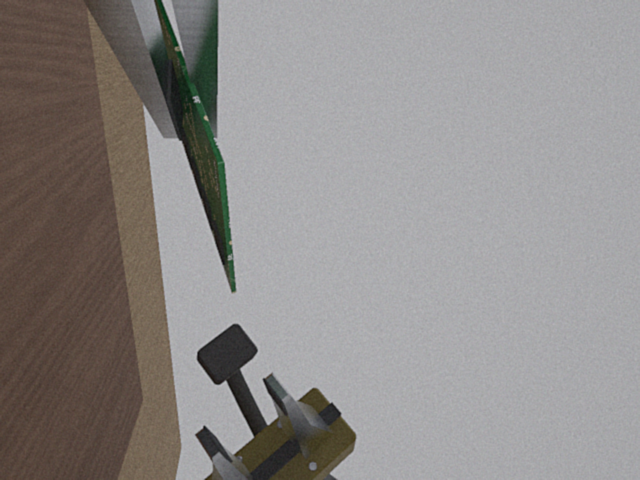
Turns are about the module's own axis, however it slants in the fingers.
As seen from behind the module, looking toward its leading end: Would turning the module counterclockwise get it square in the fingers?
no

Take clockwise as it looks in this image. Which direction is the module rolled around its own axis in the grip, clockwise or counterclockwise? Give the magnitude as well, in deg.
counterclockwise, 17 deg

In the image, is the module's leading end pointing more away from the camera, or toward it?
away
